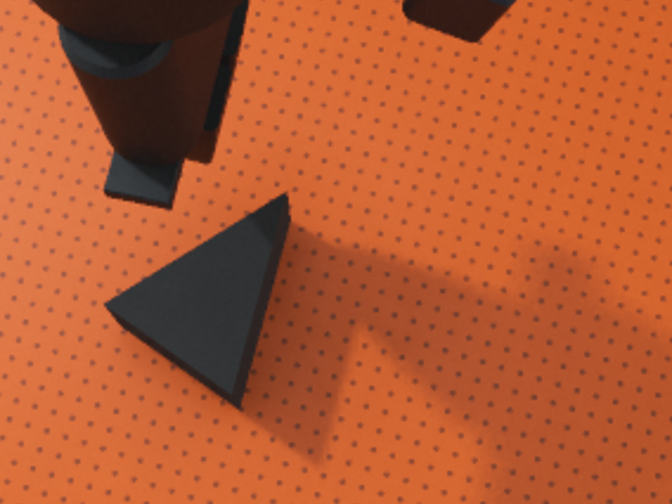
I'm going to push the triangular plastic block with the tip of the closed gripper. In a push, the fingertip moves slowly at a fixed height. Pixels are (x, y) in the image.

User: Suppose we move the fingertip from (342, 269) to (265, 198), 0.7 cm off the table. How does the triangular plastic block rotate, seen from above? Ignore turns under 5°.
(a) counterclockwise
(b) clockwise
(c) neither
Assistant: a
